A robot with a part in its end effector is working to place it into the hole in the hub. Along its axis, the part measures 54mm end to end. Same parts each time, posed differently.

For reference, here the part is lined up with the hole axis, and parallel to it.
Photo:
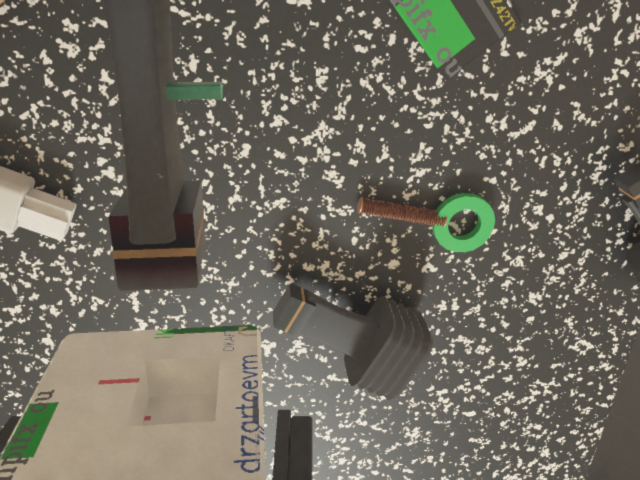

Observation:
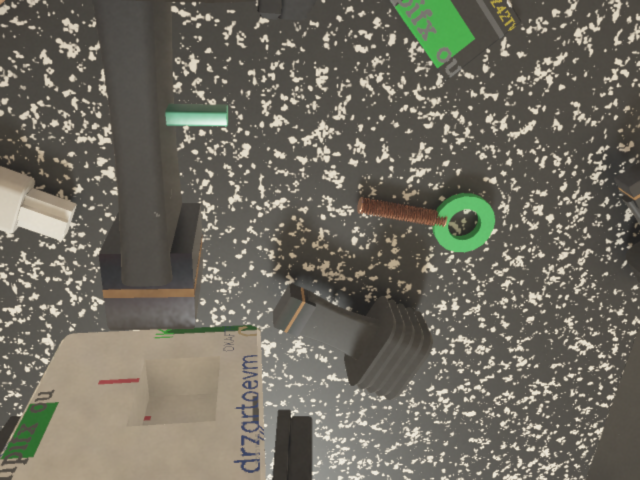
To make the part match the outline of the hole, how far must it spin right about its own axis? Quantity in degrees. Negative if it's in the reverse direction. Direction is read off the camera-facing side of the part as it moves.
0
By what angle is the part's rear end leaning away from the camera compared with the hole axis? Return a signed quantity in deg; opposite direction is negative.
-4
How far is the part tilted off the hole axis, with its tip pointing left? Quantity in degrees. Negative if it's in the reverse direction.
1
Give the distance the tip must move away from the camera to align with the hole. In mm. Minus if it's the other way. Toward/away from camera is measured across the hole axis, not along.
7.1
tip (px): (160, 299)
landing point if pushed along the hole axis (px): (172, 419)

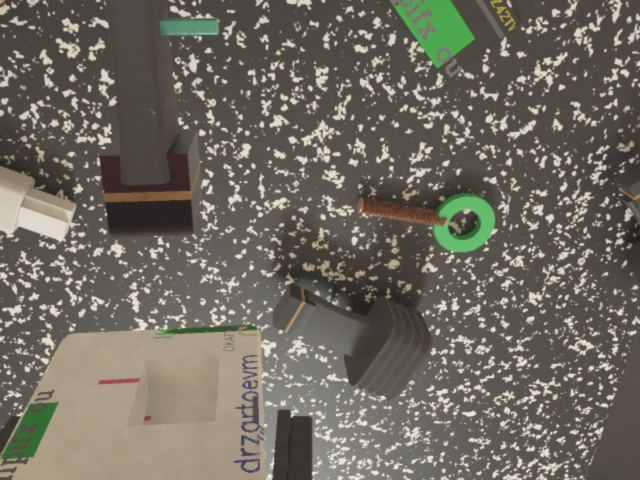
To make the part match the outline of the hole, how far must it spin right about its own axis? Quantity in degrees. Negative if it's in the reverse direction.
0
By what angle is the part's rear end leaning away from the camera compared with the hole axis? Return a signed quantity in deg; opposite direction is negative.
0
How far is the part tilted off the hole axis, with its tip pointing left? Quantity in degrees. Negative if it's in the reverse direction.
0
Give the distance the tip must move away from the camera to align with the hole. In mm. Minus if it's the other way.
0.8
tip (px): (160, 217)
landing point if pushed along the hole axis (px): (176, 391)

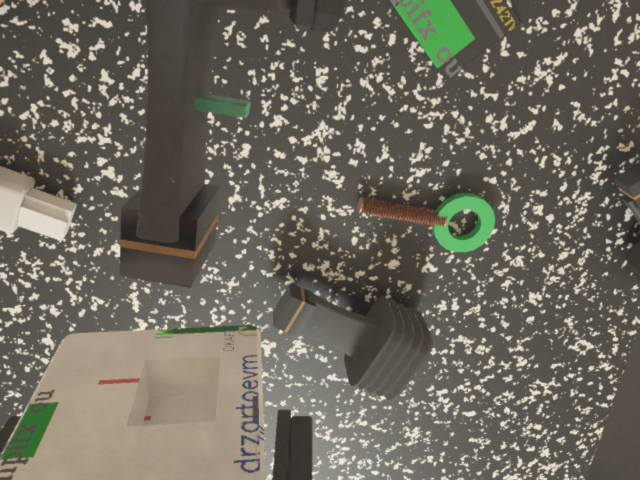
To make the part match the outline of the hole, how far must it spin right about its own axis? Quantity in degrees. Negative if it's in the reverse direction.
9
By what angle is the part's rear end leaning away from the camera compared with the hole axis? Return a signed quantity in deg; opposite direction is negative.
-3
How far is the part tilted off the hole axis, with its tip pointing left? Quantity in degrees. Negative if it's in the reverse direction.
8
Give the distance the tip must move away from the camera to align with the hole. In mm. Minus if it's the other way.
-4.9
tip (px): (170, 261)
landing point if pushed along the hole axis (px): (180, 368)

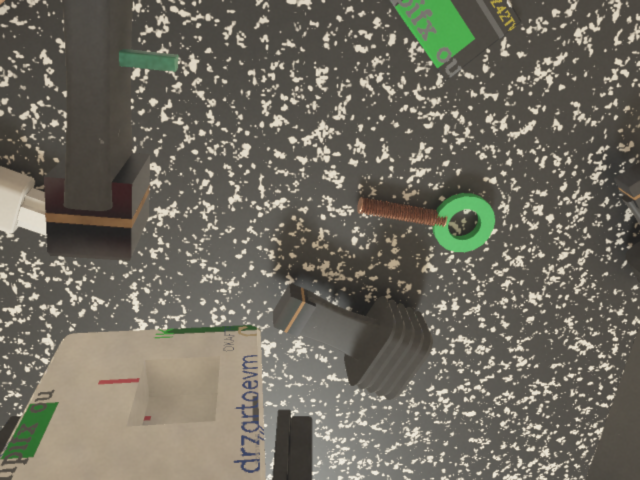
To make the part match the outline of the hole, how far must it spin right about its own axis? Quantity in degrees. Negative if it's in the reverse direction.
0
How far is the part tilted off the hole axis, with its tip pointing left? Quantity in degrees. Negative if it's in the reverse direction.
7
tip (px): (102, 237)
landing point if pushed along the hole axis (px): (123, 389)

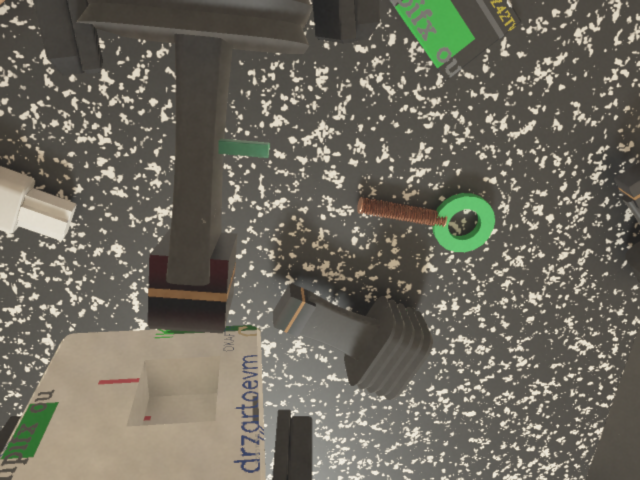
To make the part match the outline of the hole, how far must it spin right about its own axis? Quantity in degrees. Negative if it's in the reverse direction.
3
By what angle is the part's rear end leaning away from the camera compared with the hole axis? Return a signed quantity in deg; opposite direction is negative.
6
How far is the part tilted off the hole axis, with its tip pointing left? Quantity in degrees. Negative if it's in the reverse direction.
7
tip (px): (193, 312)
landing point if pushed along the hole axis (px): (199, 387)
